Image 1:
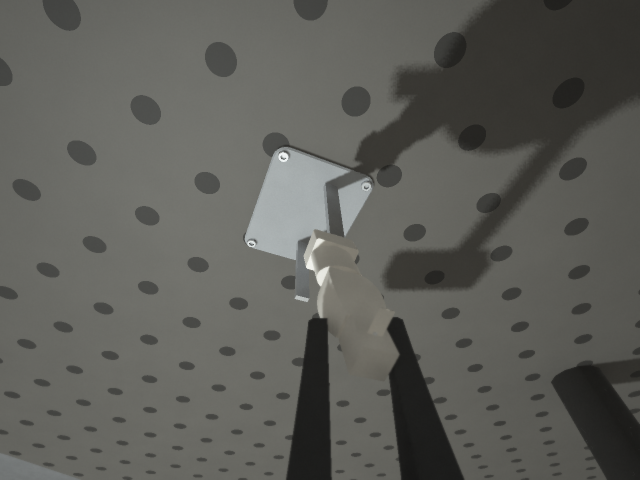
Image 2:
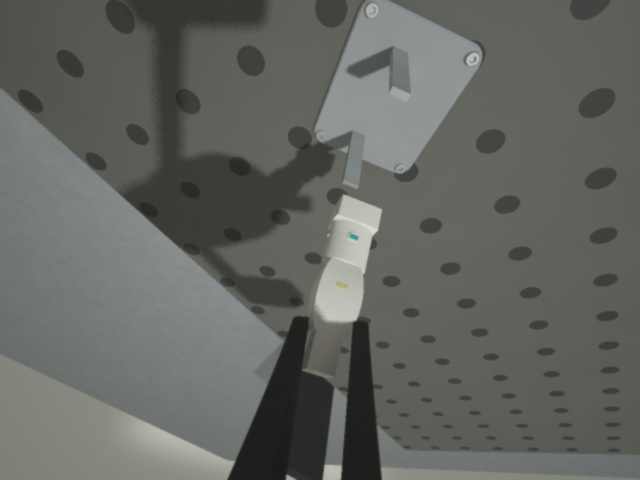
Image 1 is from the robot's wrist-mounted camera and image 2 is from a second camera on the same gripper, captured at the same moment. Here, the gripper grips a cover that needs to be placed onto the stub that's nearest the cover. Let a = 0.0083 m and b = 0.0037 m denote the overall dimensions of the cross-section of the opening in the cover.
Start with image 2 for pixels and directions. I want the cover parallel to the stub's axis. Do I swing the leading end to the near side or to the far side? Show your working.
If it were straight, the cover would be seen about 40° from end-on
It's seen about 56° from end-on
Its tail end leans 56 - 40 = 16° to the far side, so its leading end points to the near side
=> Far side

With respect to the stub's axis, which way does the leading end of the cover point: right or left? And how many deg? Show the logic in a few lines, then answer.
Leading end at (356, 209)
50 mm back along its center line: (331, 314)
If it were straight, that would be at (345, 300)
The difference has a component of 12.0 px left
At about 2.73 px/mm, that's 12.0 / 2.73 = 4.4 mm
Its tail end leans asin(4.4 / 50) = 5° that way, so its leading end points right
=> 5 degrees right

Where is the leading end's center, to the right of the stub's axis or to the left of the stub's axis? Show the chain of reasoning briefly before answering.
Leading end at (356, 209), stub at (349, 185)
Gap along the axis ≈ 12.5 mm
Pushed straight on, it lands at (359, 192)
Its miss has a component of 9.9 px right
Scale that way ≈ 2.11 px/mm
Offset = 9.9 / 2.11 = 4.7 mm
=> Right

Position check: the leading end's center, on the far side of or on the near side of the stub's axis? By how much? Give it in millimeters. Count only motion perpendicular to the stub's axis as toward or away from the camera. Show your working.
Image 2: leading end at (356, 209), stub at (349, 185)
Image 1: leading end at (328, 248), stub at (335, 237)
Let g be the gap along the axis, d the offset away from image 2's camera, and s the offset to the right in image 2
s ≈ 4.7 mm
In image 2 it looks 10.0 mm out along the axis: 0.59 g + 0.81 d - 0.02 s = 10.0
In image 1 it looks 4.5 mm out along the axis: 0.62 g - 0.77 d - 0.15 s = 4.5
Solving: g = 12.5 mm, d = 3.3 mm
=> 3.3 mm to the far side

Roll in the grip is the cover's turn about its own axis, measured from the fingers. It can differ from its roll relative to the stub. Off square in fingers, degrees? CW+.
+22°

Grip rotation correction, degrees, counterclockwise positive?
+22°
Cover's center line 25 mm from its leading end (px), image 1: (338, 275)
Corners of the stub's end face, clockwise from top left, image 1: (329, 233), (344, 237), (341, 242), (327, 237)
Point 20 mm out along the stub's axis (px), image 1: (339, 266)
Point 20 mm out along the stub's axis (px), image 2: (345, 212)
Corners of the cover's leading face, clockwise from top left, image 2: (342, 193), (382, 209), (369, 223), (332, 209)
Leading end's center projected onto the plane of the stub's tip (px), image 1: (326, 231)

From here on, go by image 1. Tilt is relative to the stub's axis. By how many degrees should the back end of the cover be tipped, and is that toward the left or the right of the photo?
8°, toward the left.
